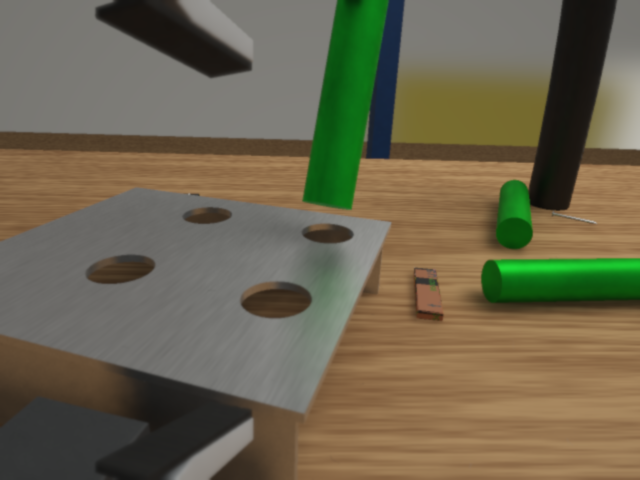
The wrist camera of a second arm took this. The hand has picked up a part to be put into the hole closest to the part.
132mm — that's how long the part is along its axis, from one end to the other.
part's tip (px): [326, 205]
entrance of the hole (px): [327, 233]
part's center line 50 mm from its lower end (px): [342, 118]
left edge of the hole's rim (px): [301, 231]
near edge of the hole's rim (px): [327, 243]
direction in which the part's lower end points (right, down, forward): [-0.17, 0.98, 0.02]
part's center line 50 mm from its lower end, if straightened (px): [330, 115]
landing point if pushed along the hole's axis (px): [325, 234]

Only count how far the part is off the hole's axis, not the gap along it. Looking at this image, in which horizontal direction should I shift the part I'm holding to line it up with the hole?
To the right.

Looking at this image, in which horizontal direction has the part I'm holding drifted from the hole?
To the left.

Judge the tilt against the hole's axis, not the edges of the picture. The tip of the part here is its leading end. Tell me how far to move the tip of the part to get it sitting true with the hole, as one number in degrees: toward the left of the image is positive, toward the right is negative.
-7.4°

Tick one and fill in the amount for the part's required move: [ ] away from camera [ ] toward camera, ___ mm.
Away from camera, 2.6 mm

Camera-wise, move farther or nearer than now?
Farther

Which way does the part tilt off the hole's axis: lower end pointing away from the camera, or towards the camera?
towards

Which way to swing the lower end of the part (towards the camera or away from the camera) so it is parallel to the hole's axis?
away
